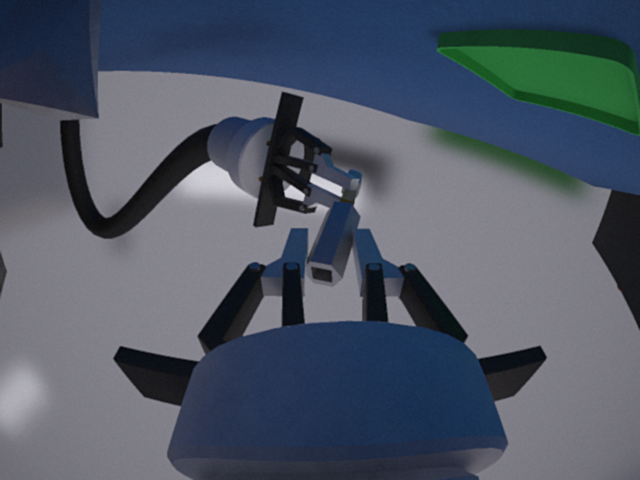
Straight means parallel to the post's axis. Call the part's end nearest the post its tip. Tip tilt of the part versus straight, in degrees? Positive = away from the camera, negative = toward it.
-26°

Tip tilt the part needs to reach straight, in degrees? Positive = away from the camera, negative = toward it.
+26°

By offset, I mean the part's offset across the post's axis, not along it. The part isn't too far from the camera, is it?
No, it isn't.

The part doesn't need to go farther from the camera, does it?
Yes, it does.

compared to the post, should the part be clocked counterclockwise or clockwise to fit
clockwise

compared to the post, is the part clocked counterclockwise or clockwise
counterclockwise

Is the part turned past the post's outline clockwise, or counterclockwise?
counterclockwise

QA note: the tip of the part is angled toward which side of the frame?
Right

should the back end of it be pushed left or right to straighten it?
right
